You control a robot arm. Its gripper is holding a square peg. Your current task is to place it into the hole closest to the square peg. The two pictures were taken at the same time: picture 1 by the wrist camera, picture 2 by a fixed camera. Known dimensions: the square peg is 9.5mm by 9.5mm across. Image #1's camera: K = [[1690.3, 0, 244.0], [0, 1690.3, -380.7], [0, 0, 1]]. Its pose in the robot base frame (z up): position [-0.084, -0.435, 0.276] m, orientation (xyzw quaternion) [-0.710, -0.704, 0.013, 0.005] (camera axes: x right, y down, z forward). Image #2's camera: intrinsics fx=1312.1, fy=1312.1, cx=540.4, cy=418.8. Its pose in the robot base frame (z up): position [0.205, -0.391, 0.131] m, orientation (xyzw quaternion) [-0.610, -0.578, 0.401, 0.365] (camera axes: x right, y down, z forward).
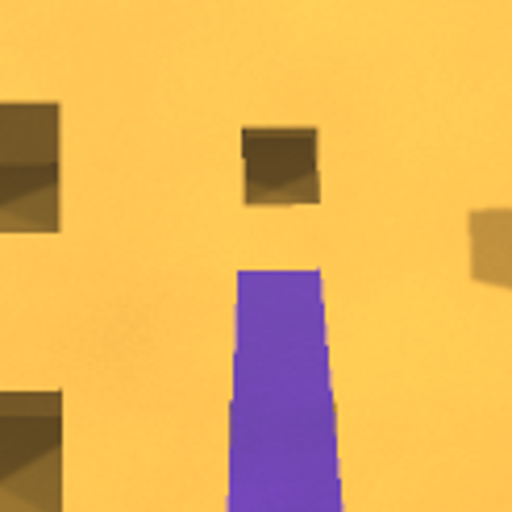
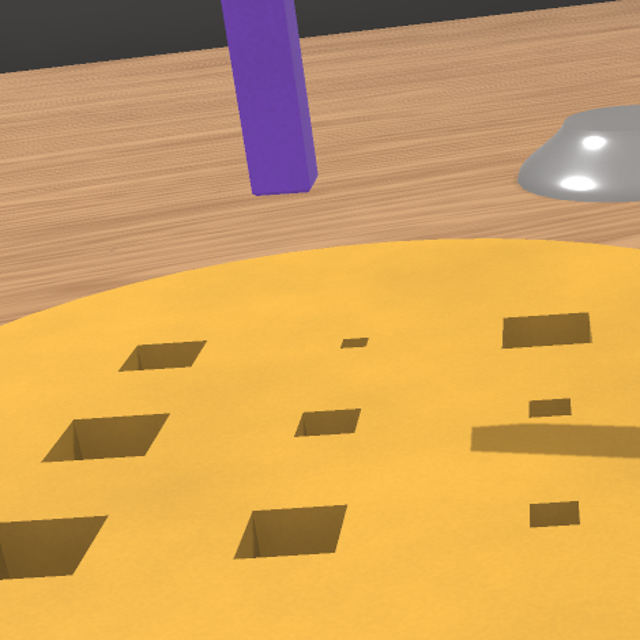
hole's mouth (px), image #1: (280, 166)
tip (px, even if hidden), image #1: (280, 310)
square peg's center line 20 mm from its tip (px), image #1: (282, 384)
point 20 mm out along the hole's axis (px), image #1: (282, 212)
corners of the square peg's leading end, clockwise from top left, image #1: (242, 274), (315, 272), (317, 346), (244, 348)
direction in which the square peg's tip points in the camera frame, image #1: [0.01, 0.03, 1.00]
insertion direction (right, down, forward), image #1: [0.01, 0.03, 1.00]
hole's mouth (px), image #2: (328, 422)
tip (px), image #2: (286, 187)
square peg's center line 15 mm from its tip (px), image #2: (272, 96)
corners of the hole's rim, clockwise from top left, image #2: (303, 412), (361, 408), (354, 433), (293, 437)
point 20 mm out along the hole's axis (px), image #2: (313, 319)
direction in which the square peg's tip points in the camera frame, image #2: [0.07, 0.91, 0.41]
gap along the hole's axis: 44.4 mm
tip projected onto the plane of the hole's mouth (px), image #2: (322, 430)
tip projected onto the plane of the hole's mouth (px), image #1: (277, 190)
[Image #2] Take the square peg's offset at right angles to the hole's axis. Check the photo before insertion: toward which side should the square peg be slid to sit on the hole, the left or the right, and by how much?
The right, 1.2 mm
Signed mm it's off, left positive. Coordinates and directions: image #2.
1.2 mm
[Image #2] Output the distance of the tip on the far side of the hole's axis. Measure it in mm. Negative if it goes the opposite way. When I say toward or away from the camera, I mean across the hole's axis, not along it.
-3.2
